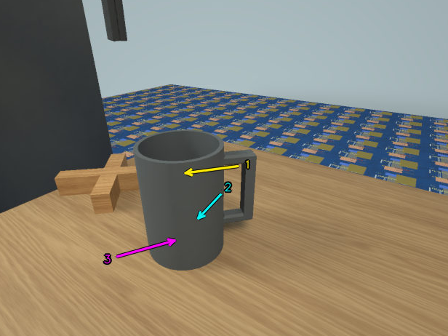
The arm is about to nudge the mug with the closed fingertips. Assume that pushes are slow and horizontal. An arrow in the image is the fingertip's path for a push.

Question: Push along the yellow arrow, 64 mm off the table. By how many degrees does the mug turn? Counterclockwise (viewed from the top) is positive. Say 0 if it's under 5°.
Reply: 18
